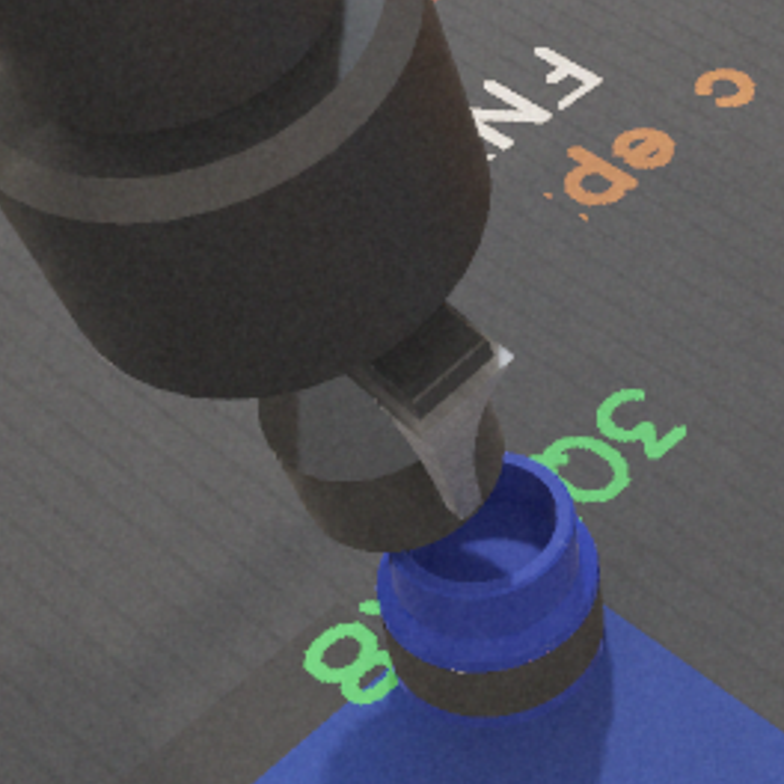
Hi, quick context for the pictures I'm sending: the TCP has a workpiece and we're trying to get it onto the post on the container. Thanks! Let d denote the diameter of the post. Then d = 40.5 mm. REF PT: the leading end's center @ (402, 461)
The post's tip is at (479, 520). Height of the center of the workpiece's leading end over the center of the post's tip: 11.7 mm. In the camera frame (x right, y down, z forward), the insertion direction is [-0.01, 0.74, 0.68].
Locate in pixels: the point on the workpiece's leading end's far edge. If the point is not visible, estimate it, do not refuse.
(386, 378)
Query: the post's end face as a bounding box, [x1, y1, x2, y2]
[388, 451, 570, 593]
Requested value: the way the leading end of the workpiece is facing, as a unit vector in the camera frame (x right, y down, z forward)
[0.09, 0.60, 0.79]
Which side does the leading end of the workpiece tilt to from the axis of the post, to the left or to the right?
right
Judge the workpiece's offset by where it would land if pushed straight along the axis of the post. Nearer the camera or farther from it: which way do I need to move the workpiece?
Nearer the camera.
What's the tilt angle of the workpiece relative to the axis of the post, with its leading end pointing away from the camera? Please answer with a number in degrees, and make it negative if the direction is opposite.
8.3
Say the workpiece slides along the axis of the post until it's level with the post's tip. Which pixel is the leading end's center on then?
(409, 496)
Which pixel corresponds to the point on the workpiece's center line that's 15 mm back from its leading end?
(384, 424)
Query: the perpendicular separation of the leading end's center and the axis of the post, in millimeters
17.2
